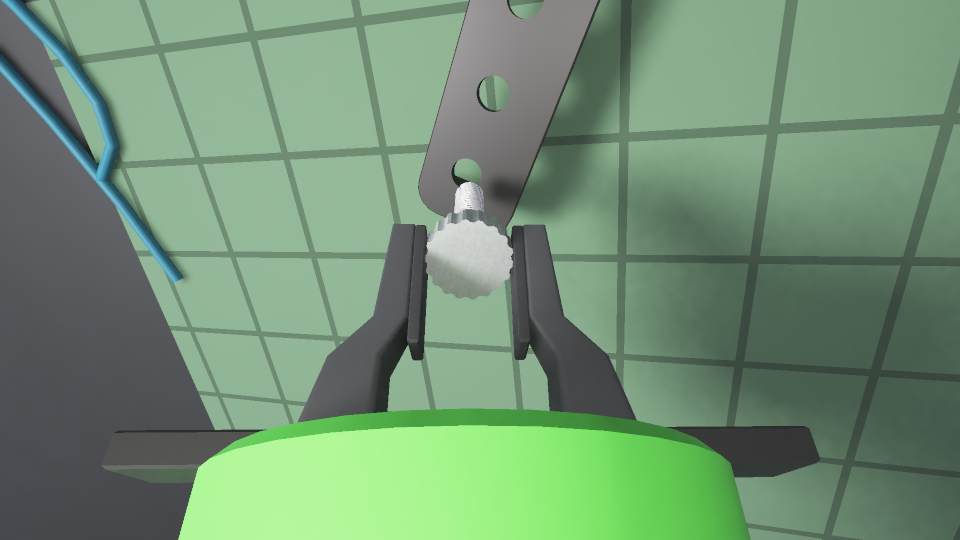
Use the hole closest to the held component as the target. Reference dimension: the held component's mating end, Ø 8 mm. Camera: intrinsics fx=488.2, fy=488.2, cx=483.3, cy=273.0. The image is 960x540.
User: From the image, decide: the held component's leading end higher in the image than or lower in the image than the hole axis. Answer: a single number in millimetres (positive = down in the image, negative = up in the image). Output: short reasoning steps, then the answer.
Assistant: Tip at [469, 194], hole at [466, 174]
Gap along the axis ≈ 9.5 mm
Pushed straight in, it lands at [478, 185]
Its miss has a component of 10.1 px down in the image
Scale that way ≈ 3.22 px/mm
Offset = 10.1 / 3.22 = 3.1 mm
Answer: 3.1
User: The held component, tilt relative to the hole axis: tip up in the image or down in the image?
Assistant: Up
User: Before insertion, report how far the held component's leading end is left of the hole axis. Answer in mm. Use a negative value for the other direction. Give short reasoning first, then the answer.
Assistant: Tip at [469, 194], hole at [466, 174]
Gap along the axis ≈ 9.5 mm
Pushed straight in, it lands at [478, 185]
Its miss has a component of 11.5 px right
Scale that way ≈ 3.17 px/mm
Offset = 11.5 / 3.17 = 3.6 mm
Answer: -3.6
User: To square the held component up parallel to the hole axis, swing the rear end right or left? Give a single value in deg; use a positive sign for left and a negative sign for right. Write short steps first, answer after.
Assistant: Tip at [469, 194]
30 mm back along its center line: [469, 238]
If it were straight, that would be at [433, 232]
The difference has a component of 34.2 px right
At about 4.08 px/mm, that's 34.2 / 4.08 = 8.4 mm
Its rear end leans asin(8.4 / 30) = 16° that way, so its tip points left
Answer: 16
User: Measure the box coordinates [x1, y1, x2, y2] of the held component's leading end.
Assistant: [456, 181, 482, 207]
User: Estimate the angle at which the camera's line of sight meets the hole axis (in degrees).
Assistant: 23 degrees
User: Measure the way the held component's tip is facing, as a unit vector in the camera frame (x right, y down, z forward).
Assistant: [-0.02, -0.48, 0.87]
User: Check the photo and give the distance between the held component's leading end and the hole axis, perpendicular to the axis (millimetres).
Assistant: 4.8 mm
